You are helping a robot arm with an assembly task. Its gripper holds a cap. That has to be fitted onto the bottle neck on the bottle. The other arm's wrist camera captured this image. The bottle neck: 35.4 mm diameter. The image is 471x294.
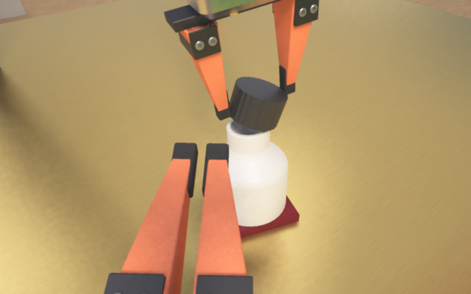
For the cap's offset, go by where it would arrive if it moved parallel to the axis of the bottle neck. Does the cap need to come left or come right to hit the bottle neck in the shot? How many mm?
Left, 3.4 mm

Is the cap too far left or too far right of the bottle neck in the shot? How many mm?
Right, 3.4 mm

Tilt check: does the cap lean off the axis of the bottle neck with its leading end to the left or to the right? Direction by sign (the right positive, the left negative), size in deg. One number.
-18.3

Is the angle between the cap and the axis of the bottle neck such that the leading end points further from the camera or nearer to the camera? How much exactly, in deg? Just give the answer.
2.0° nearer
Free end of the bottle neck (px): (248, 125)
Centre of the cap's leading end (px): (252, 116)
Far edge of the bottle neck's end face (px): (248, 115)
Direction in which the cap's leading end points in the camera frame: [-0.28, 0.80, 0.53]
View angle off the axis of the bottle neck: 58.9°
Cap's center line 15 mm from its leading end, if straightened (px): (252, 99)
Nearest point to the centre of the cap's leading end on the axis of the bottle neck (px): (248, 117)
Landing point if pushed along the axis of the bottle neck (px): (252, 124)
